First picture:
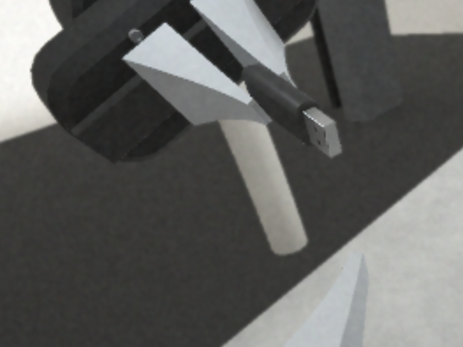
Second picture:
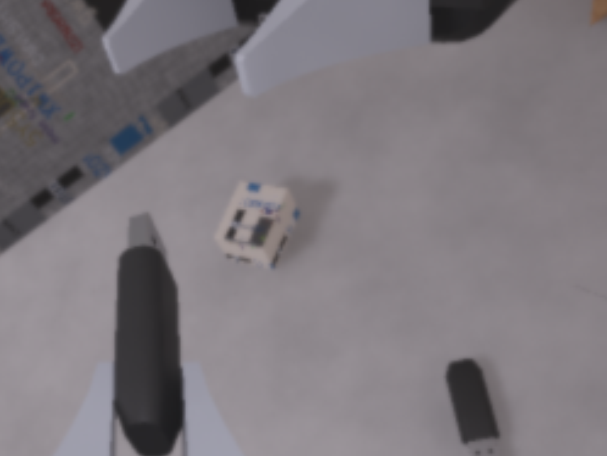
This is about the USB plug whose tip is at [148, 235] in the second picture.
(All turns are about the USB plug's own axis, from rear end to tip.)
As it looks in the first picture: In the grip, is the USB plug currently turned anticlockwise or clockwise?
Clockwise
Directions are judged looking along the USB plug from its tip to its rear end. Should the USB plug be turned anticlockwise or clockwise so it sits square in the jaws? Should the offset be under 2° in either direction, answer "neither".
Anticlockwise
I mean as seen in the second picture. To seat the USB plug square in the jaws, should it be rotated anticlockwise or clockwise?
Clockwise
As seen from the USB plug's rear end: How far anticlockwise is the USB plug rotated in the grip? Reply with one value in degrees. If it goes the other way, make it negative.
+20
